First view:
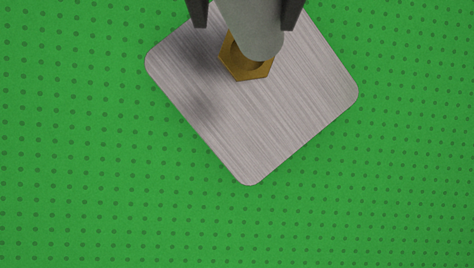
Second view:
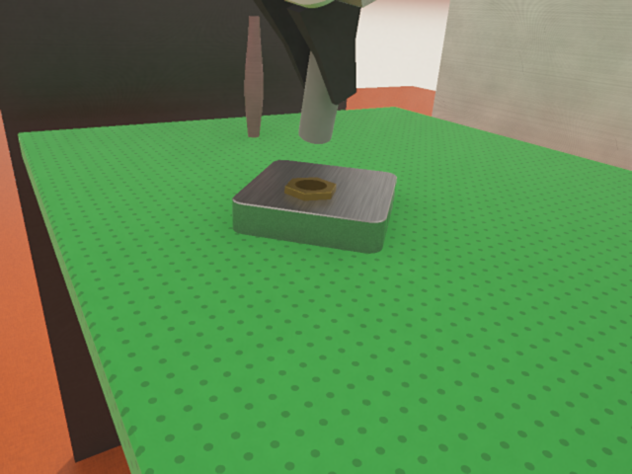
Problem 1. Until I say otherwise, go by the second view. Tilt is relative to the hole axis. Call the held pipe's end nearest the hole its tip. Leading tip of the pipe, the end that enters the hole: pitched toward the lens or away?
Away
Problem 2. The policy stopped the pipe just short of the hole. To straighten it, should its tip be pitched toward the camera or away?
Its tip should be pitched toward the camera.
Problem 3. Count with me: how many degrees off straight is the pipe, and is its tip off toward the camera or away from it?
19 degrees, away from the camera.
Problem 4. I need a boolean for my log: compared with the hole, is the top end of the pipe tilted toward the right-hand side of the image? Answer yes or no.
yes
